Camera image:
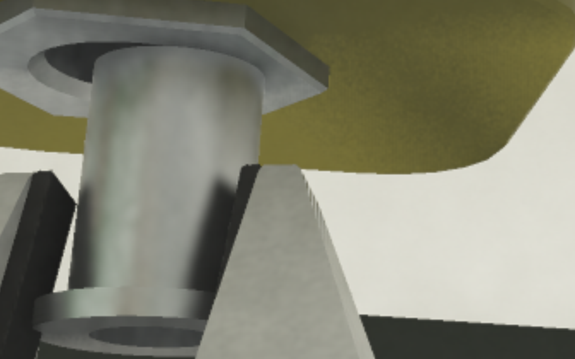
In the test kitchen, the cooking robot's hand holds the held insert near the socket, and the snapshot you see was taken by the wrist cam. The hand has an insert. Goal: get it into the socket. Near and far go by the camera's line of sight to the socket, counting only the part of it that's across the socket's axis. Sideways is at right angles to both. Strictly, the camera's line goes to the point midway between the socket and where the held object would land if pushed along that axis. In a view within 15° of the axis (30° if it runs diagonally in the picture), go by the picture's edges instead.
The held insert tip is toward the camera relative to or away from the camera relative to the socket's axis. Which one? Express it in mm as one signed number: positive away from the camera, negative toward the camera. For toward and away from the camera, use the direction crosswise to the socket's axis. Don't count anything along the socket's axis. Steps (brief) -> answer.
Tip at (180,73), socket at (140,77)
Gap along the axis ≈ 0.2 mm
Pushed straight in, it lands at (181,71)
Its miss has a component of 9.5 px toward the camera
Scale that way ≈ 4.09 px/mm
Offset = 9.5 / 4.09 = 2.3 mm
Final answer: -2.3
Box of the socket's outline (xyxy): [43, 46, 234, 105]
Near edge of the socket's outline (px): (142,48)
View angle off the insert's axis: 71 degrees
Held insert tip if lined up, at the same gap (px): (140,79)
